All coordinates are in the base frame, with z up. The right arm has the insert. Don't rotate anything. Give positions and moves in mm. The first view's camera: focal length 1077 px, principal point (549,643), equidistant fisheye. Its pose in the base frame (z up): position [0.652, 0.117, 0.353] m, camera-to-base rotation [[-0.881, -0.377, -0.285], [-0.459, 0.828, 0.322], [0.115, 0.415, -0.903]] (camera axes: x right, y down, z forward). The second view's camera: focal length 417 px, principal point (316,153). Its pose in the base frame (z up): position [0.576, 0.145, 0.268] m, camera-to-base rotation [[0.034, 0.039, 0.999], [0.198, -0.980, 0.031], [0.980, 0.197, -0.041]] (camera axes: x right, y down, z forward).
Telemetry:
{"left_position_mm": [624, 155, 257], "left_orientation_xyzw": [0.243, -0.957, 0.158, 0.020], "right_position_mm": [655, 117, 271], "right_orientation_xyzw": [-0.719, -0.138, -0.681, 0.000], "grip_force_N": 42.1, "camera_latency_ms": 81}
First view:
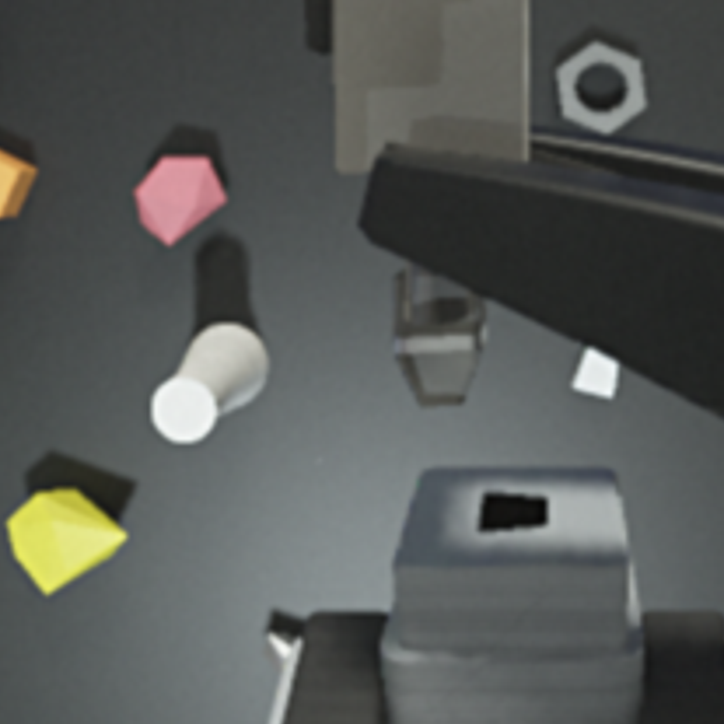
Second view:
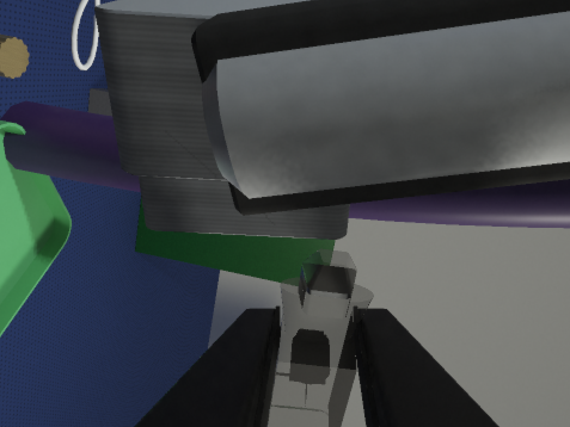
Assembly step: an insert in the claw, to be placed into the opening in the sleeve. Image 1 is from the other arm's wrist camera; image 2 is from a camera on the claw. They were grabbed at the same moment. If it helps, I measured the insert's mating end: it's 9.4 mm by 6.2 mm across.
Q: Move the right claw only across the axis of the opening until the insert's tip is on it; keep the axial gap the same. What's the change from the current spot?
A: [-5, -4, -11]
